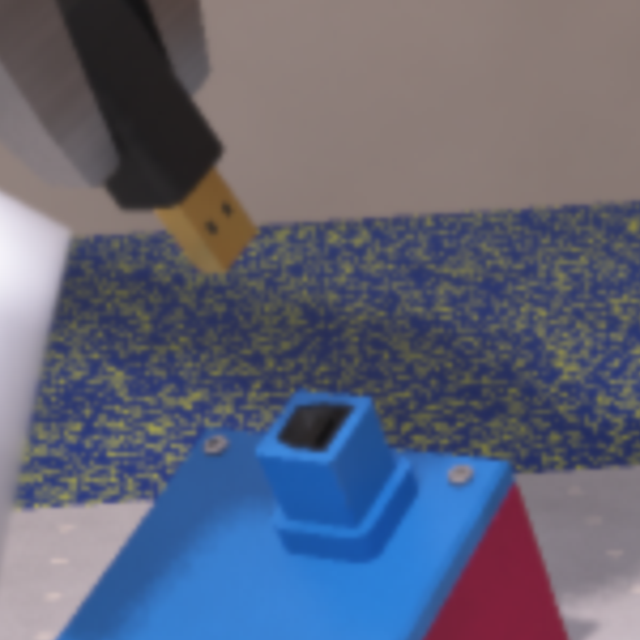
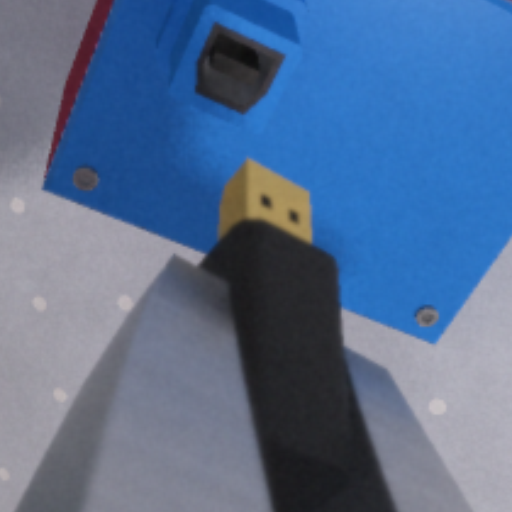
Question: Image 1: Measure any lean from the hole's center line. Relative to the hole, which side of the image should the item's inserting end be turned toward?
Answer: Left

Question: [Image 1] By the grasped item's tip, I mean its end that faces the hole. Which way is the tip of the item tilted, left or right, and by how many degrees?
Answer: Right, 11 degrees

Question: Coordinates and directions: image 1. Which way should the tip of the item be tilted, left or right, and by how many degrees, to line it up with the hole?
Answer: Left, 11 degrees

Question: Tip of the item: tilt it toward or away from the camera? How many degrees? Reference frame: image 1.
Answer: Away, 6°

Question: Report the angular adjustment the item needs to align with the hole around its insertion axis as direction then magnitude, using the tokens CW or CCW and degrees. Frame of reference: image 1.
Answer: CCW 8

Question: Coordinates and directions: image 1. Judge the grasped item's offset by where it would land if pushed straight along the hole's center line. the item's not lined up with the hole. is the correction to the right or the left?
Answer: to the right

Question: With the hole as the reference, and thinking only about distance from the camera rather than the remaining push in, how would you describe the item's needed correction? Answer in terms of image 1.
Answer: Further from the camera

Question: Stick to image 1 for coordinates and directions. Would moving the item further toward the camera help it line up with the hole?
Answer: No
